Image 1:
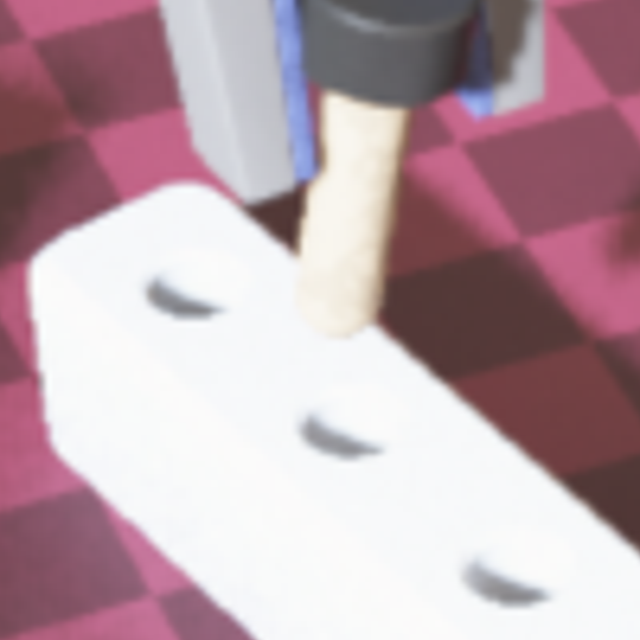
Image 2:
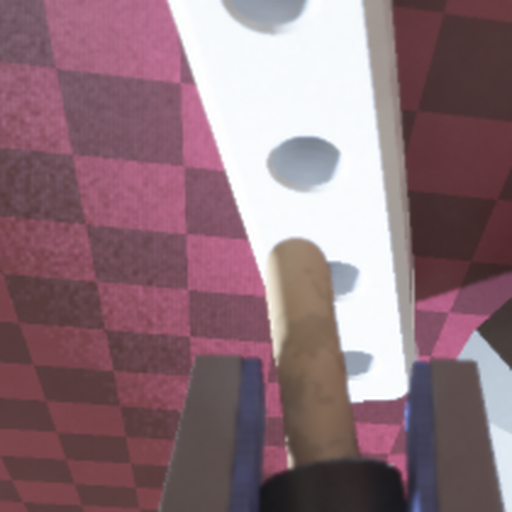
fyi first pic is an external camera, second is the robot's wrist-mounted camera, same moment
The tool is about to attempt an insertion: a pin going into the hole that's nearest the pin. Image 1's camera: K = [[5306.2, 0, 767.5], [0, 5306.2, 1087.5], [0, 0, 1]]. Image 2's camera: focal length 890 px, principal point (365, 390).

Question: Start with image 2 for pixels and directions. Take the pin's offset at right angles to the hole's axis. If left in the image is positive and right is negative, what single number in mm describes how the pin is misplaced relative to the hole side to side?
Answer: +1.3 mm
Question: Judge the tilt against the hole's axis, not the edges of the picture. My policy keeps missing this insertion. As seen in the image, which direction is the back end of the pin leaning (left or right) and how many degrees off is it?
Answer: Right, 10 degrees
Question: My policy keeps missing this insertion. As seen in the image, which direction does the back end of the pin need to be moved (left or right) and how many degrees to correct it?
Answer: Left, 10 degrees
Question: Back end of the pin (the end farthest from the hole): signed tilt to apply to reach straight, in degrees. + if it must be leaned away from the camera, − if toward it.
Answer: -5°
